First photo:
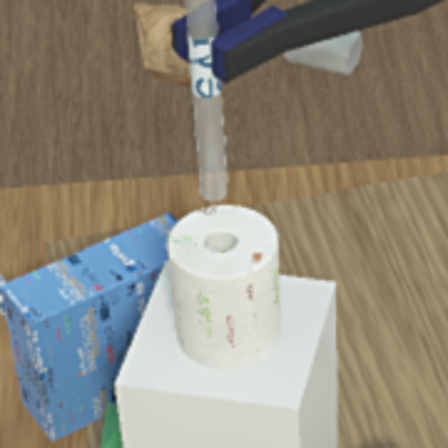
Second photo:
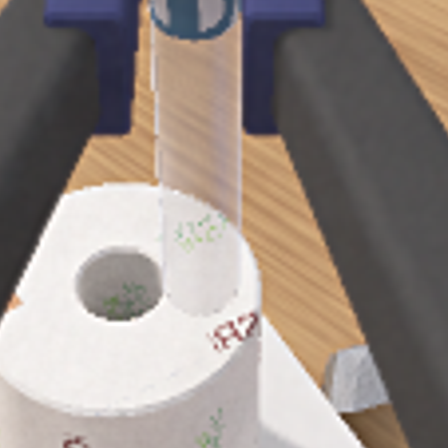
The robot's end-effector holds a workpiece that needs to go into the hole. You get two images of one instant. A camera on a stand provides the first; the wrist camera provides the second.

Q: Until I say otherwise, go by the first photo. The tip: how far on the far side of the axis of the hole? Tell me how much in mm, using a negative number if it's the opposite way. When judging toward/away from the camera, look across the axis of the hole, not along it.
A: 14.4
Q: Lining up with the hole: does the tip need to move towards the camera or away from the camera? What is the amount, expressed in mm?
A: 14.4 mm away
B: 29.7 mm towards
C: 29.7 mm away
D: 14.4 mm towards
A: D
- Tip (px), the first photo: (214, 193)
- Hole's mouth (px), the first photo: (220, 240)
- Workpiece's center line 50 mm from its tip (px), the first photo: (206, 82)
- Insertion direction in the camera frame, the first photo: [-0.04, 0.75, 0.66]
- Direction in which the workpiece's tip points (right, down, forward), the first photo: [-0.04, 0.75, 0.66]
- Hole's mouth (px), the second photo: (121, 282)
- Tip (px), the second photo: (201, 287)
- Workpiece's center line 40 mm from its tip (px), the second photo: (196, 58)
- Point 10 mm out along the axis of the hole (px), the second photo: (118, 234)
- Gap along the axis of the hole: 10.1 mm
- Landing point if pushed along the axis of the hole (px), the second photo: (202, 336)
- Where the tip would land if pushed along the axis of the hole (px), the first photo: (216, 214)
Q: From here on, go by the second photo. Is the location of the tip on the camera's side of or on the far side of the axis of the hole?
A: Camera's side
